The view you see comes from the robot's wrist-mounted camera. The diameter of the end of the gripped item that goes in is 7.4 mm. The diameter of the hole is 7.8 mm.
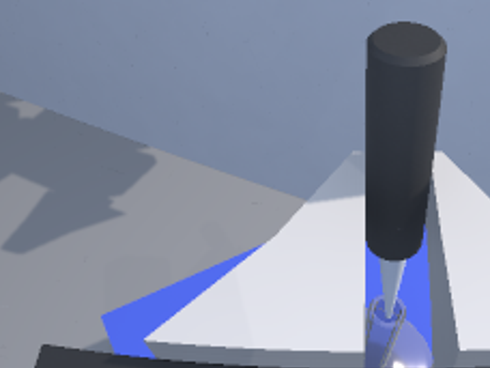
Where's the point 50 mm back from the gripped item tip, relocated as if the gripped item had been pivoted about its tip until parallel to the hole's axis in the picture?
[425, 203]
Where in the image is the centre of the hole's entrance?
[387, 310]
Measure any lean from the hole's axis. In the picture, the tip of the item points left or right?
right
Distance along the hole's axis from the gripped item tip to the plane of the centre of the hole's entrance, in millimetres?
1 mm
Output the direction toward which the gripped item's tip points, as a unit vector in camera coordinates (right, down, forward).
[-0.01, 0.69, 0.72]
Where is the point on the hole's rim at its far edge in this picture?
[391, 298]
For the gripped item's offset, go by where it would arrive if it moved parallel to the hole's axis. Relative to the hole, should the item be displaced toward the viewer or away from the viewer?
Away from the viewer
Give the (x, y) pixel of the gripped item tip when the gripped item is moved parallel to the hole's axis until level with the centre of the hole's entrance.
[387, 318]
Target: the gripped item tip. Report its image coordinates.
[388, 316]
